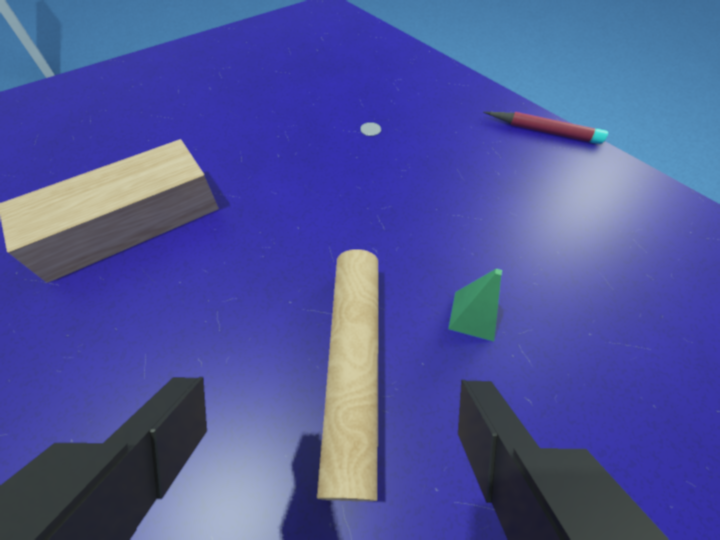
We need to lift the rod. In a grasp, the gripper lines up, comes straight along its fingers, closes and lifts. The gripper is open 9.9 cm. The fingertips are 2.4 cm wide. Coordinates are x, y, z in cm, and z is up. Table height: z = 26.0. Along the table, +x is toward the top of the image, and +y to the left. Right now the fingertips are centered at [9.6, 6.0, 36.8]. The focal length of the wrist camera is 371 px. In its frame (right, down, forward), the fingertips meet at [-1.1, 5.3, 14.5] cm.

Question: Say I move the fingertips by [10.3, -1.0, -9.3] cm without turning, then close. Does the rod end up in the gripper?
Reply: Yes
